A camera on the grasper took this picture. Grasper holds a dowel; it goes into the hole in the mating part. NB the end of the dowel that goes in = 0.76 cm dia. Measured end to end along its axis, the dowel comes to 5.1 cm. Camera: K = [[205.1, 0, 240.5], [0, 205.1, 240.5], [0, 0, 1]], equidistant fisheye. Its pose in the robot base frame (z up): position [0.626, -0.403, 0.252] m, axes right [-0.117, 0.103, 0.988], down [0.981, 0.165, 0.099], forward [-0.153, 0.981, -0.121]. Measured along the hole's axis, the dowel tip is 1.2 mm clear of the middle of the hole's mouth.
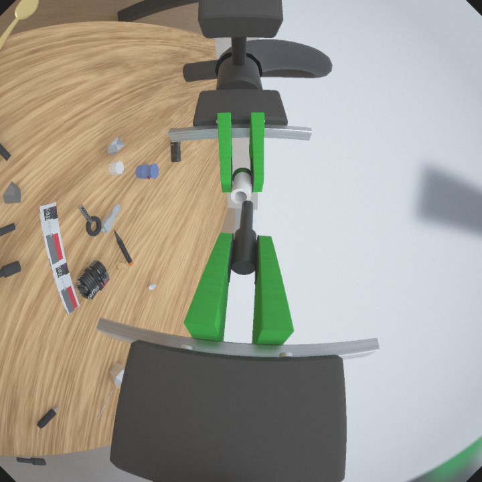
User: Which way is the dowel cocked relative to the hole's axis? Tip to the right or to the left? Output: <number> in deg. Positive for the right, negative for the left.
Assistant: 0
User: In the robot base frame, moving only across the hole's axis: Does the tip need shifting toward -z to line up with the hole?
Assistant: yes
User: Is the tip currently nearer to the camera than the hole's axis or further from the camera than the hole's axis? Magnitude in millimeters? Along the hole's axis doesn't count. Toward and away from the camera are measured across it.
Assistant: further, 5.3 mm
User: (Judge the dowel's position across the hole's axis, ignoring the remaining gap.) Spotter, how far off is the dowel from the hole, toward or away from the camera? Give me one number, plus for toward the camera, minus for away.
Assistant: -5.3 mm
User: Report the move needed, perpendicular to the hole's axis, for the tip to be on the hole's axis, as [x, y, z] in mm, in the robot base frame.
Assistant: [-2.8, -4.9, -4.5]
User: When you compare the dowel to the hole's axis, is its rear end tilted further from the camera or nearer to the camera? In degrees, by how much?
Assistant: nearer, 1°
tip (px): (247, 205)
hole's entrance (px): (240, 196)
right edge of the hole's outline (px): (247, 197)
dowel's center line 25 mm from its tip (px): (245, 231)
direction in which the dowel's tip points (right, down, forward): [0.06, -0.71, 0.70]
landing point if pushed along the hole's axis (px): (247, 204)
